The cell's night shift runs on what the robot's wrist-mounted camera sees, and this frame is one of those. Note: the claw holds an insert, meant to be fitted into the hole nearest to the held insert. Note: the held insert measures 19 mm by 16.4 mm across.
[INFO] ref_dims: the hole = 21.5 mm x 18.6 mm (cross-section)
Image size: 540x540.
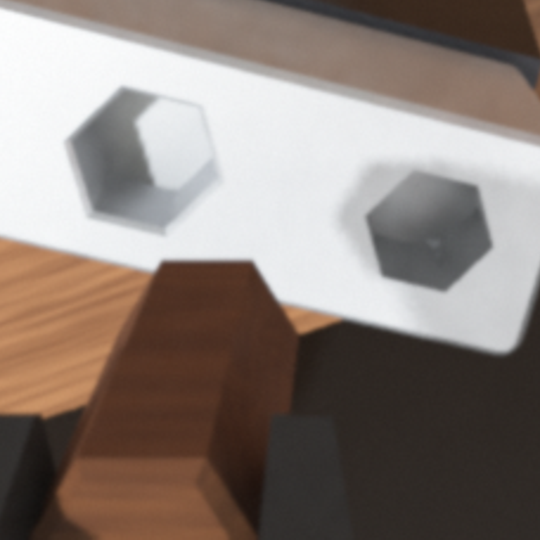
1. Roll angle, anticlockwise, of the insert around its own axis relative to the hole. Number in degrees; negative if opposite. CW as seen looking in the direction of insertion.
16
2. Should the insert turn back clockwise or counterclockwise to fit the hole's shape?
clockwise
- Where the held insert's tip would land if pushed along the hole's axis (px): (234, 180)
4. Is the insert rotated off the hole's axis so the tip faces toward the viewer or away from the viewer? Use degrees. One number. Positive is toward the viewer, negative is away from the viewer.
0
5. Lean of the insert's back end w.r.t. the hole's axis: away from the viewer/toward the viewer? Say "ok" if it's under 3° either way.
ok
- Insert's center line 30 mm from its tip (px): (154, 524)
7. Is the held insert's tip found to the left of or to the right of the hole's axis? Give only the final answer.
Right
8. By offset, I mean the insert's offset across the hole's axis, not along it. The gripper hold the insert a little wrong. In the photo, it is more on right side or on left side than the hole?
Right side
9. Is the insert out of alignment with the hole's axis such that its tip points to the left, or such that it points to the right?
Right
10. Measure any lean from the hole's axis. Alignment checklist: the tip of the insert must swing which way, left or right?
left
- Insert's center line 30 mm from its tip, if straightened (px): (176, 531)
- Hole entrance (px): (144, 161)
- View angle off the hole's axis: 23°
